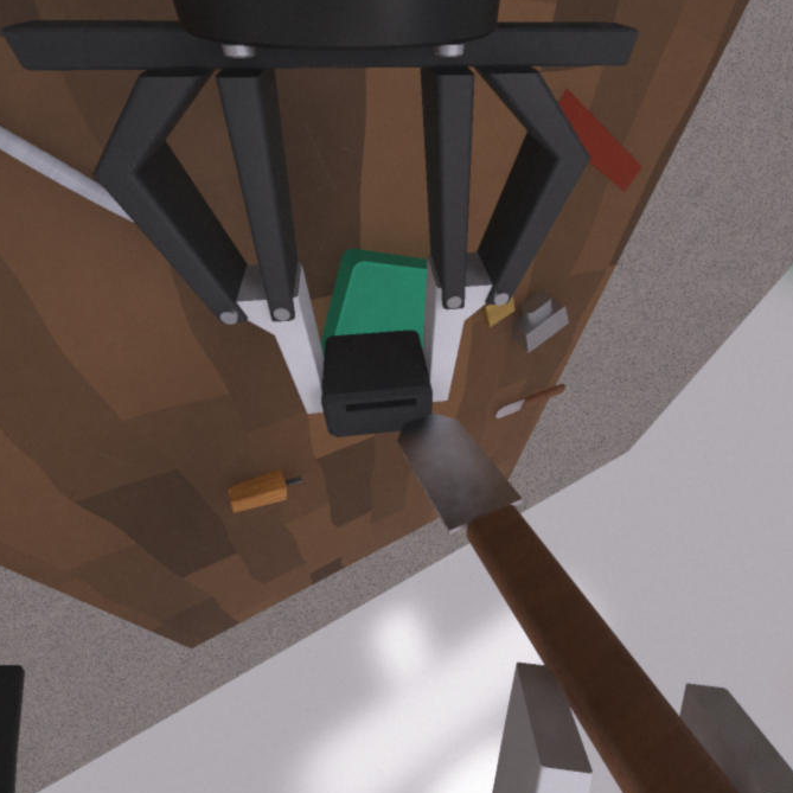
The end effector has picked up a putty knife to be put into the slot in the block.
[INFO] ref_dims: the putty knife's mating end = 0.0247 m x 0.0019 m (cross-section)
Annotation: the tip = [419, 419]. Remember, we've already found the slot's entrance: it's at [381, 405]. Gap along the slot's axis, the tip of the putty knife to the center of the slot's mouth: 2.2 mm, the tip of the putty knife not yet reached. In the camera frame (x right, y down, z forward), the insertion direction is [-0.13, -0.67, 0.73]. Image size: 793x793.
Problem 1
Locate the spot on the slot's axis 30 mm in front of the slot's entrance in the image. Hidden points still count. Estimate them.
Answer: [388, 474]

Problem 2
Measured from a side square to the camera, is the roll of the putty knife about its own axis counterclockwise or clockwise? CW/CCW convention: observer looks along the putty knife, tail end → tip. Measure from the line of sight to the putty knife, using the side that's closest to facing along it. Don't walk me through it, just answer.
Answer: clockwise

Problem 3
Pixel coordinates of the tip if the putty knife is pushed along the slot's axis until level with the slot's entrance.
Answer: [418, 414]

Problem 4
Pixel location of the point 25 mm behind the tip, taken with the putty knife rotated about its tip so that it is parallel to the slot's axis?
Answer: [430, 474]

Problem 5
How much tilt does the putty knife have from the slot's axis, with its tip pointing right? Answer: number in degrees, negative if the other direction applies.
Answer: -17

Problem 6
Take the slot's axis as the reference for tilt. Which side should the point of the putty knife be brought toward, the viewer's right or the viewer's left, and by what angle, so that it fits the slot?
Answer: The viewer's right, 17°

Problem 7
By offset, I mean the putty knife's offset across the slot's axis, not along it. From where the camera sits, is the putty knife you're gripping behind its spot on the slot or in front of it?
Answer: Behind

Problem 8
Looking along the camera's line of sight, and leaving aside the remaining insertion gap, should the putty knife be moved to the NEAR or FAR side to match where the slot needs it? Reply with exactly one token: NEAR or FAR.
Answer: NEAR

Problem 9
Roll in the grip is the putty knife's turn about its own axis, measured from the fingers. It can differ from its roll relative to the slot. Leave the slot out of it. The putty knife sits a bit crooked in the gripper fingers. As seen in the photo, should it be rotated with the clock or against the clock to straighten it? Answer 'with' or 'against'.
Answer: with

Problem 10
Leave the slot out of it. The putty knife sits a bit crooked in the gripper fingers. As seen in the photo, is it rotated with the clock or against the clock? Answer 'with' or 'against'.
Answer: against

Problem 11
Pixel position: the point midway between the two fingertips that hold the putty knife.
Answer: [645, 722]

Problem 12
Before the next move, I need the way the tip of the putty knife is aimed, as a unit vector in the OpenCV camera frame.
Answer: [-0.40, -0.52, 0.76]

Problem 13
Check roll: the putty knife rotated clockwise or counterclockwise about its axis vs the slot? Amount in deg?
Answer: 0°

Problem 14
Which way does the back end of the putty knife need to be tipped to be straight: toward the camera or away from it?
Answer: The back end needs to be tipped away from the camera.

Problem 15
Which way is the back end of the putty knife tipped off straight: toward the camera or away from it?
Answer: The back end is tipped toward the camera.

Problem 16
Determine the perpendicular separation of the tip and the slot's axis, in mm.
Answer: 16
